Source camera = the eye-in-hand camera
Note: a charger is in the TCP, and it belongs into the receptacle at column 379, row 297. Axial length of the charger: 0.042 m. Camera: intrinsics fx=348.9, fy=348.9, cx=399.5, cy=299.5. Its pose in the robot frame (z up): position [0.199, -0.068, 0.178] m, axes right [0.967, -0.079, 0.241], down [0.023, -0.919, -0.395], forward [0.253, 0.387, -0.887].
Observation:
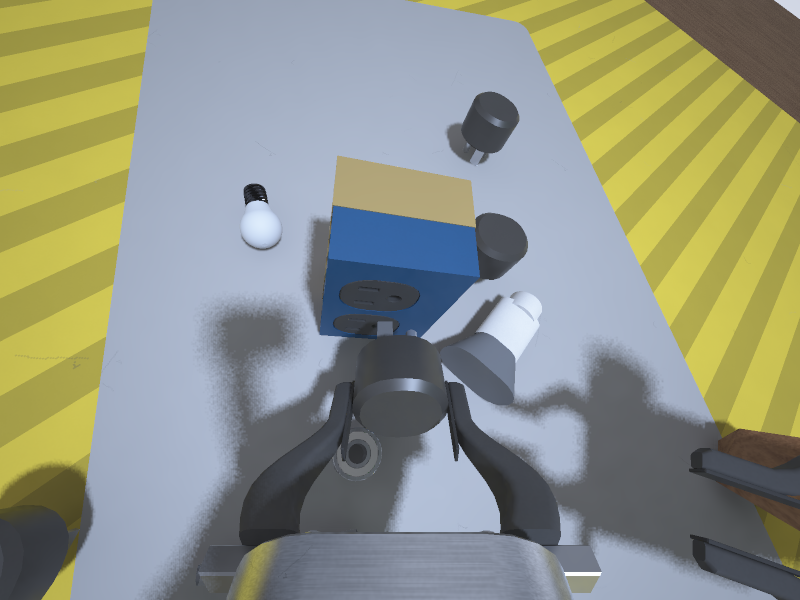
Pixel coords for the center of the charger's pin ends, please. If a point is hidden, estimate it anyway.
[397, 333]
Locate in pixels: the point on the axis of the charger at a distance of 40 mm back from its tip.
[400, 410]
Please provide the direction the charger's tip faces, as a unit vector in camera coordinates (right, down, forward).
[-0.03, -0.57, 0.82]
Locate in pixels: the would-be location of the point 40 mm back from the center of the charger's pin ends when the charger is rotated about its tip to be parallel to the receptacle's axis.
[397, 432]
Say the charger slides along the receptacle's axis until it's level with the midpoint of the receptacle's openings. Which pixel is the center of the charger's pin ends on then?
[397, 315]
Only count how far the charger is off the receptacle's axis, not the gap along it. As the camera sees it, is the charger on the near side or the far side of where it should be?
the far side
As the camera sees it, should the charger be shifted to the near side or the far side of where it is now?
the near side
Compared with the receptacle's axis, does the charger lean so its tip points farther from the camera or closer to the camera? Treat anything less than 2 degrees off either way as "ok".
farther
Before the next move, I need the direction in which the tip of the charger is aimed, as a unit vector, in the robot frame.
[0.16, 0.85, -0.51]
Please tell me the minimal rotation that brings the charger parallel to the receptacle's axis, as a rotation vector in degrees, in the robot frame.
[30, -2, 5]
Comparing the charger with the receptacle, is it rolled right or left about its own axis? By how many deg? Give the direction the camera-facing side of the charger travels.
left, 14 degrees
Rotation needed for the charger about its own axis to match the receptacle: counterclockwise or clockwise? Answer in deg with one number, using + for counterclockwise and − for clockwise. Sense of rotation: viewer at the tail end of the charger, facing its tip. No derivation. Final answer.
-14
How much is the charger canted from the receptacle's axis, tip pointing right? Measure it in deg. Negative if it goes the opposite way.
-1
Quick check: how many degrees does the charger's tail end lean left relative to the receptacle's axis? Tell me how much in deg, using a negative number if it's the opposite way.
-1
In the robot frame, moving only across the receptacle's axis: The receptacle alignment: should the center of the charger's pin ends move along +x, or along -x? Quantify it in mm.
-x, 11.3 mm
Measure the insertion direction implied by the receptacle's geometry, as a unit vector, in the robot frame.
[0.08, 1.00, 0.00]
